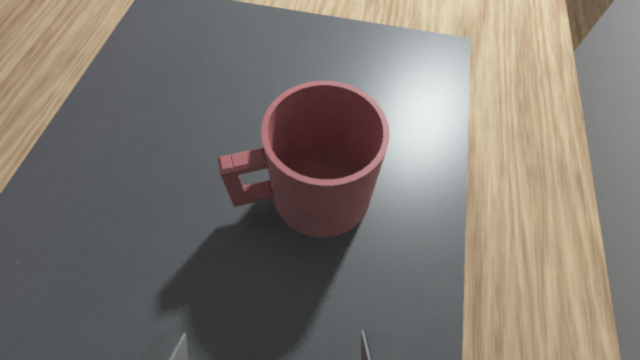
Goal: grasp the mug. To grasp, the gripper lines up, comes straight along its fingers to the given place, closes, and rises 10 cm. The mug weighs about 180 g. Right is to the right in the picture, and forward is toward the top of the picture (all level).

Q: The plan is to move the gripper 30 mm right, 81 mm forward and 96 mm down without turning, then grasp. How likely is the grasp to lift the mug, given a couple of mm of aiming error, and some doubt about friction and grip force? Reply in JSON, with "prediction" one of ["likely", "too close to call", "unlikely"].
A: {"prediction": "unlikely"}

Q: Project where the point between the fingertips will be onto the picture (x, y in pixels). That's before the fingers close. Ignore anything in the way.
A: (337, 230)

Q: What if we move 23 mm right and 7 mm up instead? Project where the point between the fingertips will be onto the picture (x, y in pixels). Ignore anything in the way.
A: (341, 342)

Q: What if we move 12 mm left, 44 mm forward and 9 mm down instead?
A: (255, 237)

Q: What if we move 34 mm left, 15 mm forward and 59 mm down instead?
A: (220, 324)
